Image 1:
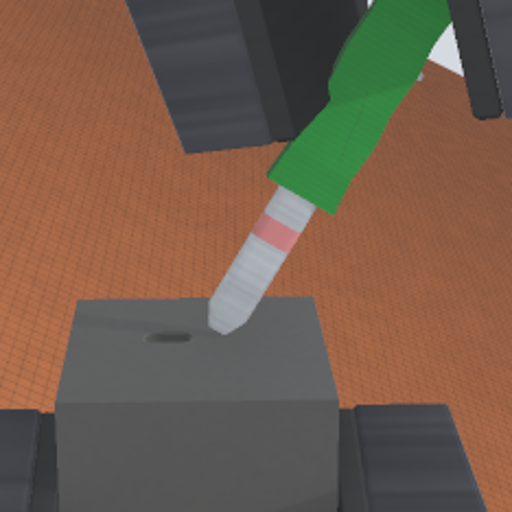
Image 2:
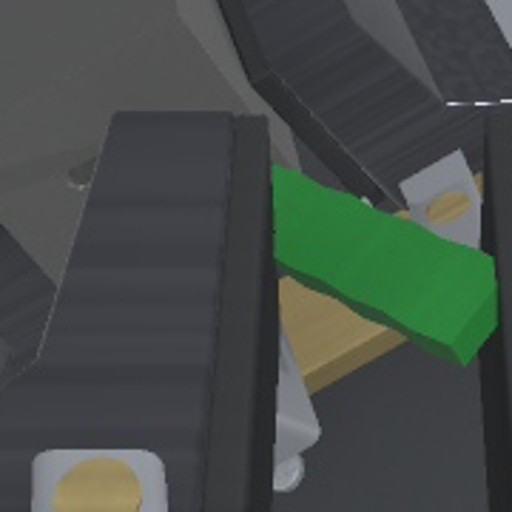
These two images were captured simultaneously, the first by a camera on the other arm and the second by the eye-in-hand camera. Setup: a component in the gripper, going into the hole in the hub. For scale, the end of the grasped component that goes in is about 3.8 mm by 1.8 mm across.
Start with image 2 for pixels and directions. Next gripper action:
Swing the component's tail end 25° left and 19° to the far side, pivoting on its tip. Move the component 4.0 mm left and 2.0 mm to the far side. Then slide it straight in.
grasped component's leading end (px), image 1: (216, 329)
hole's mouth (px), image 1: (167, 337)
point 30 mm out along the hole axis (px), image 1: (160, 6)
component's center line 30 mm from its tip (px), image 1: (392, 41)
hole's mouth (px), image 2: (91, 171)
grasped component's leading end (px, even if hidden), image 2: (136, 148)
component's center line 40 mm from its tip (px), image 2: (435, 291)
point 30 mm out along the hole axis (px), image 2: (120, 451)
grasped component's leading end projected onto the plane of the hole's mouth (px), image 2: (136, 144)
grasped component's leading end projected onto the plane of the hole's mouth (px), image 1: (216, 336)
